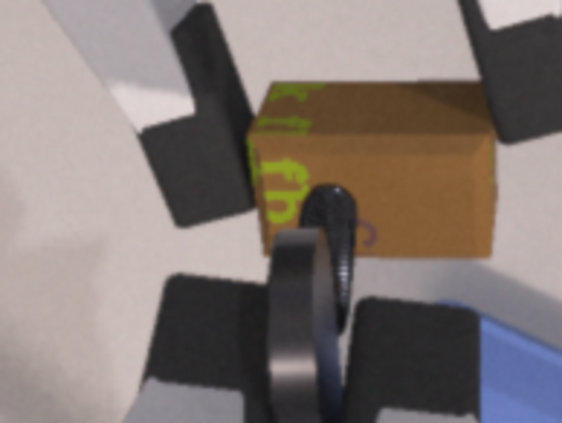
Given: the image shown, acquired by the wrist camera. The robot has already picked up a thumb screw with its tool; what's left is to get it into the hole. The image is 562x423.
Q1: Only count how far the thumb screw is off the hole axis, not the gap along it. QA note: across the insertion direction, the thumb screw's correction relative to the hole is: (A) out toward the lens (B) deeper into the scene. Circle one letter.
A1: B

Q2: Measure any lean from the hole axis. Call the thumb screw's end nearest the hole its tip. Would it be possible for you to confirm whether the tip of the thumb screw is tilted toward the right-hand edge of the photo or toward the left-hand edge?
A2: It is tilted toward the left-hand edge.

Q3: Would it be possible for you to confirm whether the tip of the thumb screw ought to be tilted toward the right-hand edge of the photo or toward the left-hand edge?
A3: It ought to be tilted toward the right-hand edge.

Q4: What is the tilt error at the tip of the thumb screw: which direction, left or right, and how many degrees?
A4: Left, 5°
